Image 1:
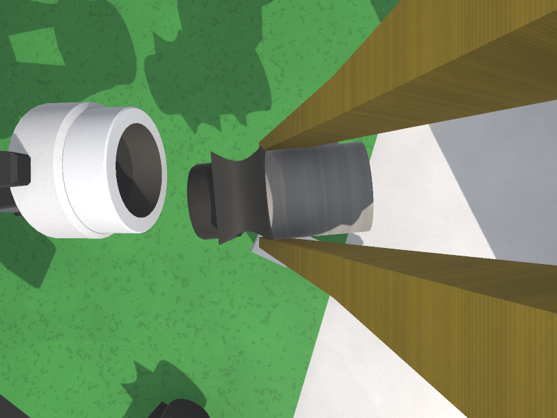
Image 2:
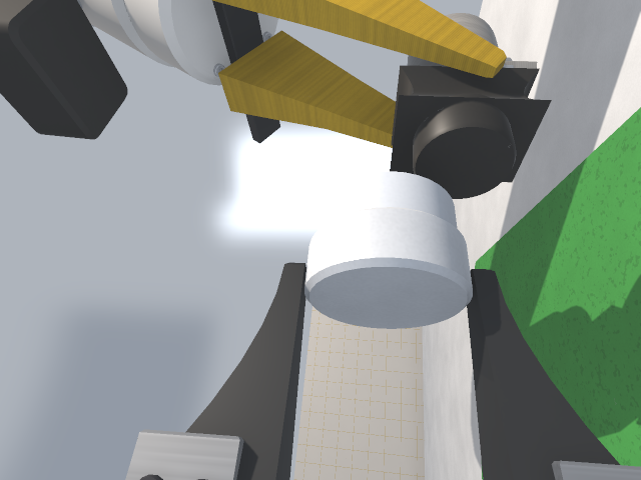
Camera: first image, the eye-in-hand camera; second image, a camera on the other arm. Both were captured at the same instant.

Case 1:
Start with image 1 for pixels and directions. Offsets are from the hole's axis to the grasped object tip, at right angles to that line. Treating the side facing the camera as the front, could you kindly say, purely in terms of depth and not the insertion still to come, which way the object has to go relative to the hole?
Toward the front
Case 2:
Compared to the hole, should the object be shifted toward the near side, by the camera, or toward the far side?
Toward the near side, 17.8 mm.
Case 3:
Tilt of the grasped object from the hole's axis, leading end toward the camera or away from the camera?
toward
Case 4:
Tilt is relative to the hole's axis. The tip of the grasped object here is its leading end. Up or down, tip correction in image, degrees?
Up 5.1°
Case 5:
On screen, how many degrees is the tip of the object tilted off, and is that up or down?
5.1°, down
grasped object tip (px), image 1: (198, 202)
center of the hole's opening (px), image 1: (141, 171)
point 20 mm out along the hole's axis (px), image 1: (213, 170)
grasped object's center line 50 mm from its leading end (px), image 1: (357, 187)
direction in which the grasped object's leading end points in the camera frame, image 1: [-0.99, 0.09, 0.06]
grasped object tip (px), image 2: (462, 166)
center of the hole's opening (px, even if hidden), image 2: (385, 215)
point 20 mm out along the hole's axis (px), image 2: (384, 158)
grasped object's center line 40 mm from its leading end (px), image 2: (452, 79)
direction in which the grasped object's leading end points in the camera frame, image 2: [-0.14, 0.80, -0.58]
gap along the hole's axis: 9.6 mm
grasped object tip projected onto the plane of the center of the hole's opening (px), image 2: (467, 197)
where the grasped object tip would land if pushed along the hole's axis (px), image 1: (169, 202)
